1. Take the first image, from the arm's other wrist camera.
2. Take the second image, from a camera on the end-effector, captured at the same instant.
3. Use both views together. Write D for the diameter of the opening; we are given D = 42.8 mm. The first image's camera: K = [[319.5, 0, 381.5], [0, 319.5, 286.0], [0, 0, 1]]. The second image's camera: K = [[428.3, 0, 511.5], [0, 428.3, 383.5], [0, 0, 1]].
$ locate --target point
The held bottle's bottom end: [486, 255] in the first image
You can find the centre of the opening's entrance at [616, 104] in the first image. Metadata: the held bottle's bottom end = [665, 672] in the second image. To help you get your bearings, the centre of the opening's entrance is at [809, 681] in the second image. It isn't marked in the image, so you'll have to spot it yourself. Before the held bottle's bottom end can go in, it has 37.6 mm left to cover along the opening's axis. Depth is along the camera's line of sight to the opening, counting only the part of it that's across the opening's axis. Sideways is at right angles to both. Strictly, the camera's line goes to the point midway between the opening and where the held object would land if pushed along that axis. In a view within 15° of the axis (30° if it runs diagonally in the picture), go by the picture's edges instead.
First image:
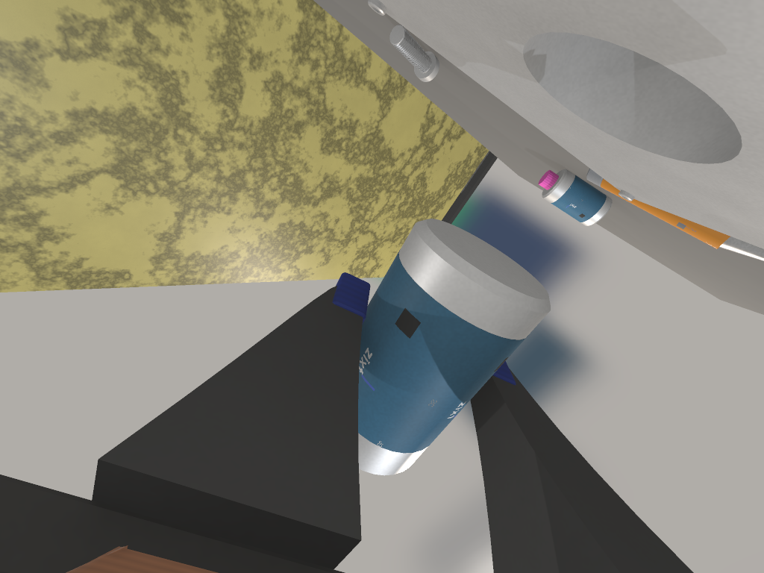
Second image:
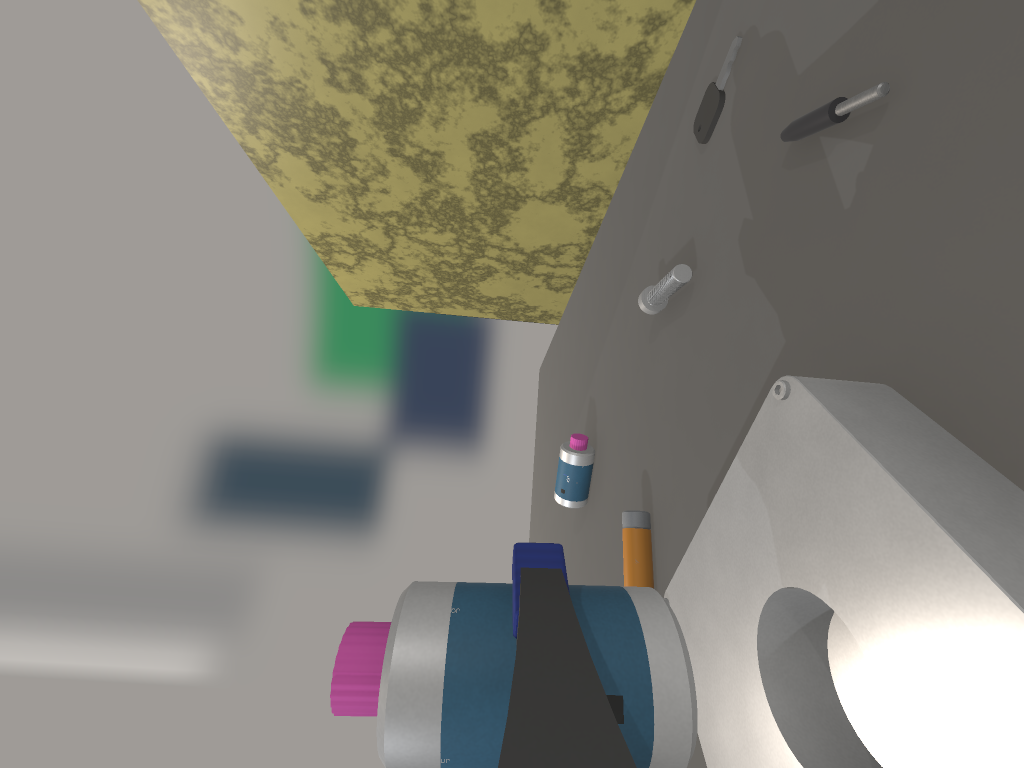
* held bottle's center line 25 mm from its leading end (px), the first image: [431, 331]
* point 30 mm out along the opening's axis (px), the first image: [513, 231]
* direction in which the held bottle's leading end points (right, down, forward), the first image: [0.46, -0.79, -0.42]
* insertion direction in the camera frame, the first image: [0.50, -0.76, -0.42]
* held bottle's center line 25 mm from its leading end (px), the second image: [562, 670]
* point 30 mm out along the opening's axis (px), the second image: [691, 673]
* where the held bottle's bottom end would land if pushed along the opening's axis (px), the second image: [816, 681]
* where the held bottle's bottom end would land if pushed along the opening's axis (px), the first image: [611, 96]
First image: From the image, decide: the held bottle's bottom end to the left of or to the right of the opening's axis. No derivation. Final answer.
left
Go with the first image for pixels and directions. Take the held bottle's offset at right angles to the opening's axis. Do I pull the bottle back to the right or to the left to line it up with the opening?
right
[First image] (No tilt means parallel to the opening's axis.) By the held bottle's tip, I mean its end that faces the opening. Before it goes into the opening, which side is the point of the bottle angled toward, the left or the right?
It's angled toward the left.
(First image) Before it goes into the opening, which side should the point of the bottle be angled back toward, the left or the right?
It should be angled back toward the right.
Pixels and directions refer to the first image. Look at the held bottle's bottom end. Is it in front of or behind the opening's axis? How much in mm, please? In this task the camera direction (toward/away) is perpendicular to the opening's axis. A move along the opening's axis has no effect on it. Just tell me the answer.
2.3 mm in front
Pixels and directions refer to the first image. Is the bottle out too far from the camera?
No
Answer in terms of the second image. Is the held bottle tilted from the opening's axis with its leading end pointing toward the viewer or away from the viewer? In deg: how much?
2° toward
